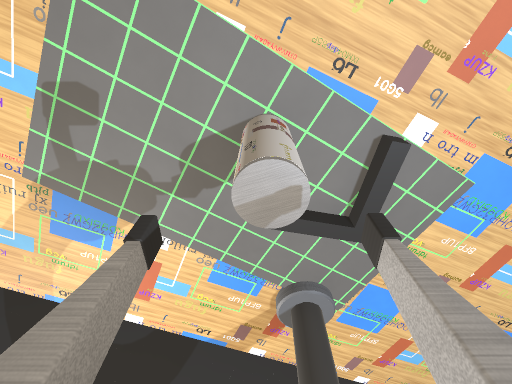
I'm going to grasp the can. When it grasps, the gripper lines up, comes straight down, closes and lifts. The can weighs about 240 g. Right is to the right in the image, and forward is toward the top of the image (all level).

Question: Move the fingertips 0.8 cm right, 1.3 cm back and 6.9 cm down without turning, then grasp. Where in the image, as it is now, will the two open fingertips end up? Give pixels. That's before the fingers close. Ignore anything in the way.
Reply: [205, 187] and [337, 185]

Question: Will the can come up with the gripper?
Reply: Yes.
